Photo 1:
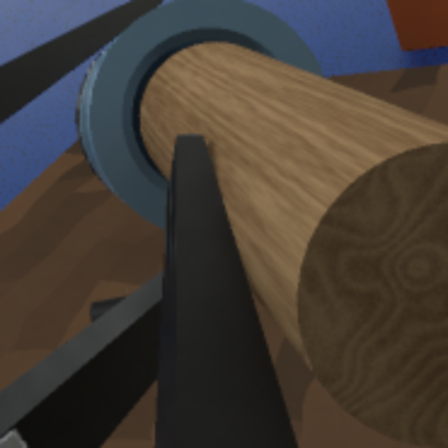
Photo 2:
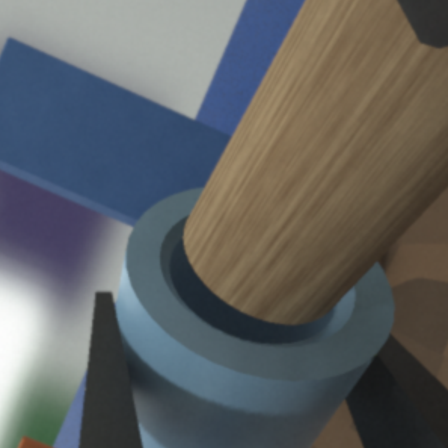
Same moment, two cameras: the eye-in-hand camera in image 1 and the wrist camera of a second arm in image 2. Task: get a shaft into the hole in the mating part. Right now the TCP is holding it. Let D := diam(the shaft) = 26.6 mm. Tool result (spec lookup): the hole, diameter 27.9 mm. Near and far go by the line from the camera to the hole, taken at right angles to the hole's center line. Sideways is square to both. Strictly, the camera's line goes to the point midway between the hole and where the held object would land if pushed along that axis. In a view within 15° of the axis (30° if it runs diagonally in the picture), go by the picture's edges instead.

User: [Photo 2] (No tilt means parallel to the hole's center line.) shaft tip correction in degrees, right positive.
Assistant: 10
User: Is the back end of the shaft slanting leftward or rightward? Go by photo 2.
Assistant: It slants rightward.
